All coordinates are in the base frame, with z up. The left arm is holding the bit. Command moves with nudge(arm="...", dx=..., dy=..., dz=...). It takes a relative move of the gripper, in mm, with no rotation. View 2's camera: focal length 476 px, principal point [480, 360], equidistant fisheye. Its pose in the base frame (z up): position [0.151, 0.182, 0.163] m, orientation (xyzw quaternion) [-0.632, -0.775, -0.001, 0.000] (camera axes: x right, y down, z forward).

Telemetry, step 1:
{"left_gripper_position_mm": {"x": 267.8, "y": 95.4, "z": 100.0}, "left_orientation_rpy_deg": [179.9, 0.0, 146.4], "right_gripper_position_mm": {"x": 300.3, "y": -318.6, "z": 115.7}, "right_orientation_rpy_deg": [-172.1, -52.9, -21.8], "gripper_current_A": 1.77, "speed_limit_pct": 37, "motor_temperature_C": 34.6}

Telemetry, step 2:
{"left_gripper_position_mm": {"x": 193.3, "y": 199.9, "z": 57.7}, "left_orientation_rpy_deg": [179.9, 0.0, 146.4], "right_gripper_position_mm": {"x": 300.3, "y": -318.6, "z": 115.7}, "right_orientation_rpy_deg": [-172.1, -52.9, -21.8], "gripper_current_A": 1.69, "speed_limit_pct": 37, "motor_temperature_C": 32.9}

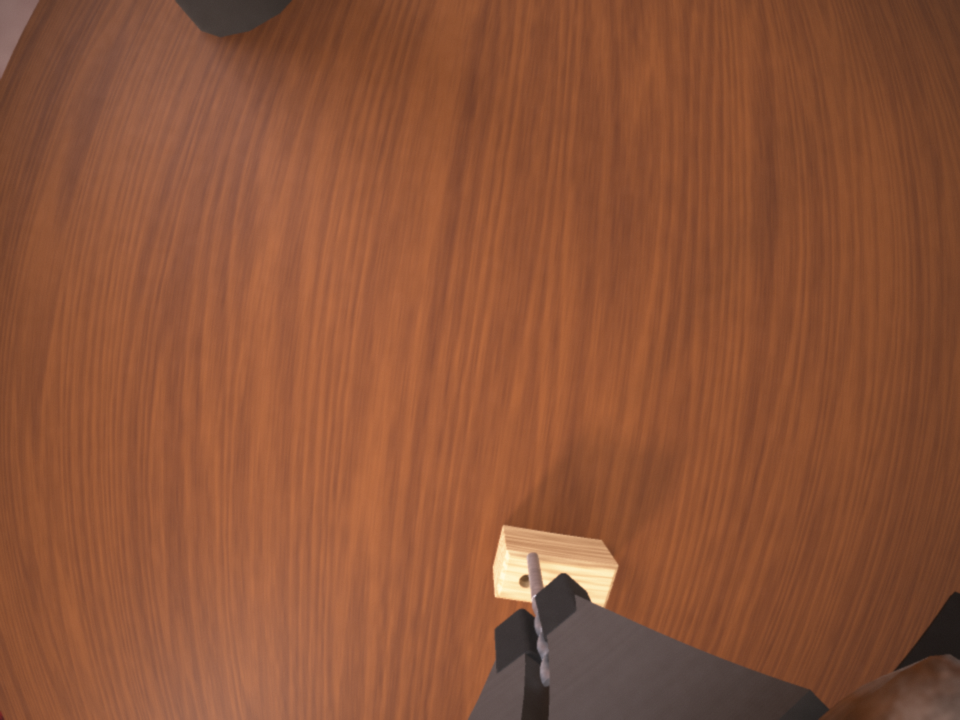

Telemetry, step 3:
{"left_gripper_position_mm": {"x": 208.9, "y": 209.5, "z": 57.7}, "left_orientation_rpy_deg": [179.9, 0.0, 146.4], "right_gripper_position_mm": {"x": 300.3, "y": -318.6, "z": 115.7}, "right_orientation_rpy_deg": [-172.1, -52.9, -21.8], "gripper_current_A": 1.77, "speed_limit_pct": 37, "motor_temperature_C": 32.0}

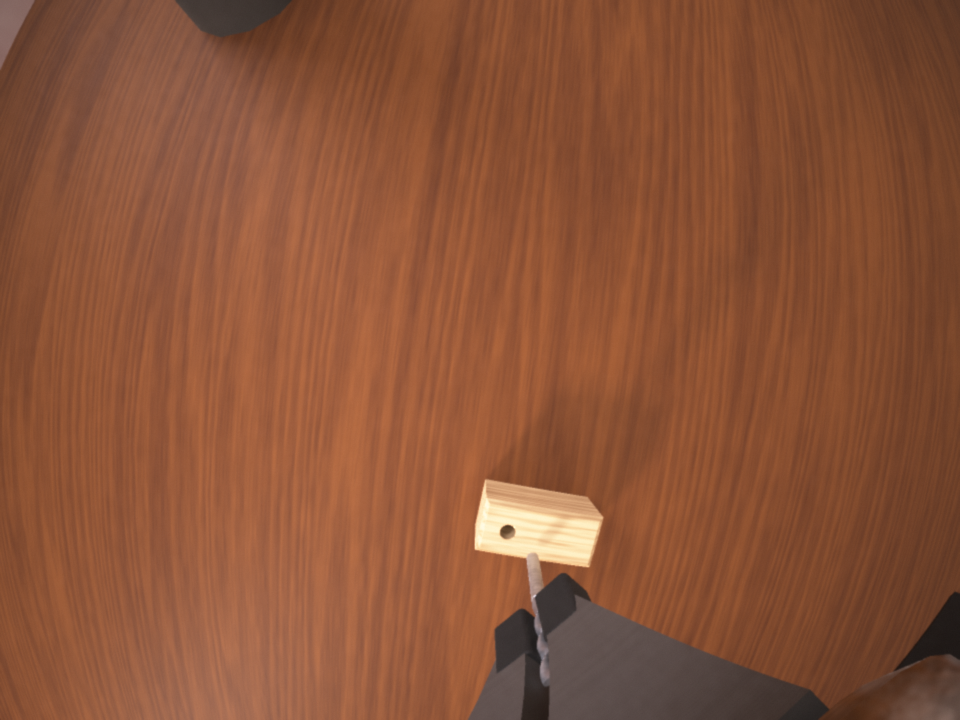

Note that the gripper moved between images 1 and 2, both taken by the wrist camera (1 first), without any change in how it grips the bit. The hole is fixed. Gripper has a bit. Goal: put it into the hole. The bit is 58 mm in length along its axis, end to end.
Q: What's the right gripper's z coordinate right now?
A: 115.7
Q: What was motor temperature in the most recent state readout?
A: 32.0 C
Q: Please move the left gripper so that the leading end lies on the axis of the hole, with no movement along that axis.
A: nudge(arm="left", dx=-5.7, dy=-8.7, dz=0.0)
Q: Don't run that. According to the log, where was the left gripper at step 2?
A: {"x": 193.3, "y": 199.9, "z": 57.7}
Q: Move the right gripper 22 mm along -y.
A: nudge(arm="right", dx=0.0, dy=-22.0, dz=0.0)
